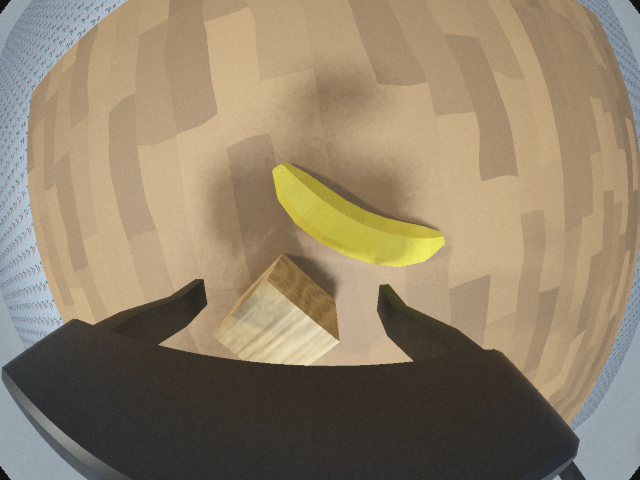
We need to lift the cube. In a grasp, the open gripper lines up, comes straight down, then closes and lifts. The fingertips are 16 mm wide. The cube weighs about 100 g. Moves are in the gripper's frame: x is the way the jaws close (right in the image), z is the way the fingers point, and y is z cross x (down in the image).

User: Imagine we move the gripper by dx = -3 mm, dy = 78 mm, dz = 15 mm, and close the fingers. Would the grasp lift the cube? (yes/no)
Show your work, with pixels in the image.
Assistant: Open fingertips: (228, 373) and (357, 380)
Their height above the table: 36 mm
Way in: clear.
Between the pads: nothing. They close 4 mm to the side of it.
Answer: no

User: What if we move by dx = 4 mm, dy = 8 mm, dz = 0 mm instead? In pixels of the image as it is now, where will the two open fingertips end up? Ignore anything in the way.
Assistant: (213, 305) and (383, 310)

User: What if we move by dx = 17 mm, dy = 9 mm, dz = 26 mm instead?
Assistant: (245, 290) and (393, 292)
